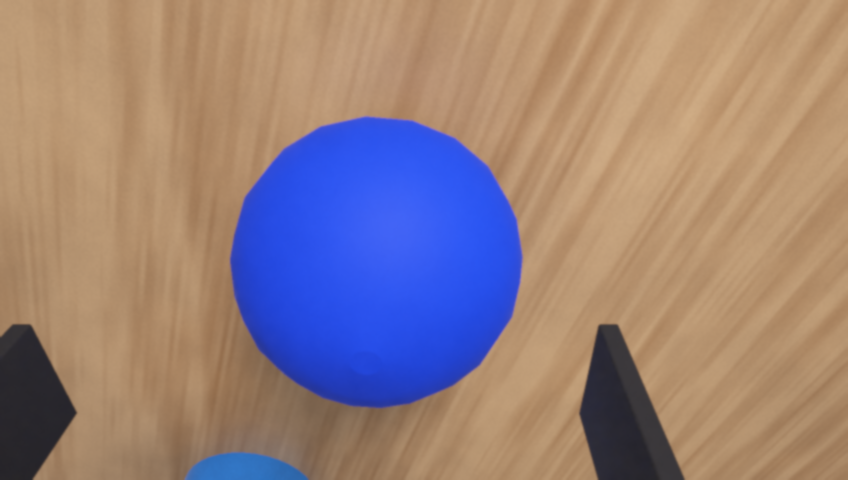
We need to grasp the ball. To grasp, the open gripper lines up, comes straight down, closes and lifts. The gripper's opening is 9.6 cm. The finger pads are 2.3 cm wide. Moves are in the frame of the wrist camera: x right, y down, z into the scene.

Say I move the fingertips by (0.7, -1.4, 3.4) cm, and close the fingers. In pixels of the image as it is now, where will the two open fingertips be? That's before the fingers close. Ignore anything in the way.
(177, 282) and (574, 281)

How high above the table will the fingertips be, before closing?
4.5 cm

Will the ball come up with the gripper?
Yes.
